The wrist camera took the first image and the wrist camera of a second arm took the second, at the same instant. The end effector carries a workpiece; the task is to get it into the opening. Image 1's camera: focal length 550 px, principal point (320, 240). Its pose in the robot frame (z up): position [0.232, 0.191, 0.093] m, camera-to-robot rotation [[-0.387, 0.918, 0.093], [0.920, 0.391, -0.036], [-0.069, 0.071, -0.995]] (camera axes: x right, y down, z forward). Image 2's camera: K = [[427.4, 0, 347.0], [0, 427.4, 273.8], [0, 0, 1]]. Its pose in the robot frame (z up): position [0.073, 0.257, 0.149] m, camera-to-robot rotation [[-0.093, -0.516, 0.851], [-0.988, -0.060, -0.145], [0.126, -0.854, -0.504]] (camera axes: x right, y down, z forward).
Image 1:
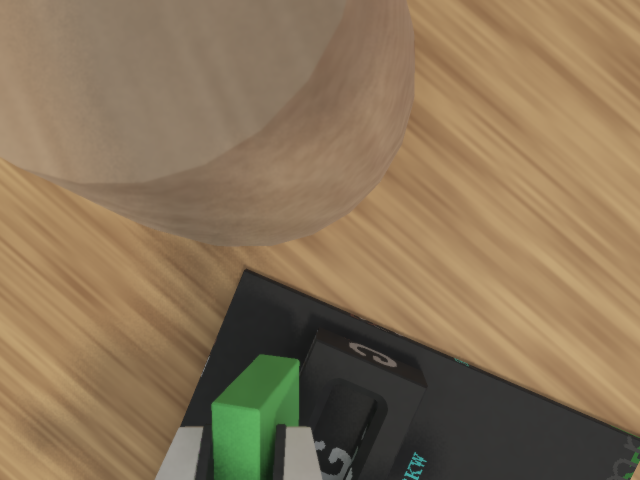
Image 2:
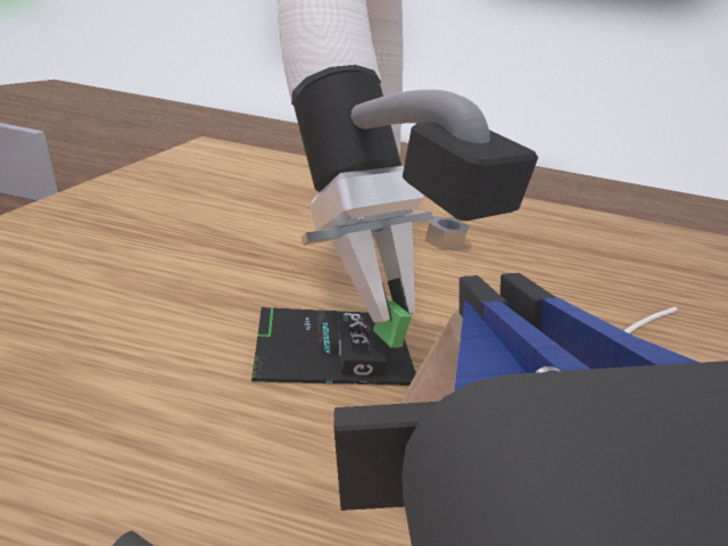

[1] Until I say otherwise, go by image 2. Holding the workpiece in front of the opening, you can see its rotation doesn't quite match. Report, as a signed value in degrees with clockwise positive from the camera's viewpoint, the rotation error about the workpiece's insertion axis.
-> -21 degrees
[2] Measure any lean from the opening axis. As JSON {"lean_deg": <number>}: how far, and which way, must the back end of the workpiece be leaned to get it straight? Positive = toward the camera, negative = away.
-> {"lean_deg": 13}
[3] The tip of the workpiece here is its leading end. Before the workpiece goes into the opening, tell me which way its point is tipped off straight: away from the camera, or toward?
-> Toward
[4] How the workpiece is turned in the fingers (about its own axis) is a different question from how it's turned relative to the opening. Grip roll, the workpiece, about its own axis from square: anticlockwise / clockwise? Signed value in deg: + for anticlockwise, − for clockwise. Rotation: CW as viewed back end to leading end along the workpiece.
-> -1
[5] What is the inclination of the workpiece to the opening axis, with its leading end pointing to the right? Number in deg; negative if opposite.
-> -5
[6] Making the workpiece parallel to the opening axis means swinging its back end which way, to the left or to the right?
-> left
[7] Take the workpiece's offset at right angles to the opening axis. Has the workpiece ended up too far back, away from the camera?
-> No
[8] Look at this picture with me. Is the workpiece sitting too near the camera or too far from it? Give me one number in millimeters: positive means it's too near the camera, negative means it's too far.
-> +1.1 mm
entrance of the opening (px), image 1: (336, 443)
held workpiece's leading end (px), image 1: (279, 405)
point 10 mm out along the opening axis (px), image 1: (334, 466)
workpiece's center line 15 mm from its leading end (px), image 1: (250, 444)
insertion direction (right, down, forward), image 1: [0.07, -0.07, 1.00]
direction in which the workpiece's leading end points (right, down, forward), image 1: [0.27, -0.19, 0.94]
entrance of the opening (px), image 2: (361, 339)
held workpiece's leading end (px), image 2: (387, 338)
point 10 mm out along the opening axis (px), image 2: (364, 327)
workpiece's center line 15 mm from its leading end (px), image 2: (393, 317)
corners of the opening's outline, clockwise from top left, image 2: (351, 328), (367, 328), (372, 352), (355, 352)
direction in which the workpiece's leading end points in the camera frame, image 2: [-0.25, 0.92, 0.31]
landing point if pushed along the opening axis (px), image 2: (385, 346)
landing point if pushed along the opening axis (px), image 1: (283, 394)
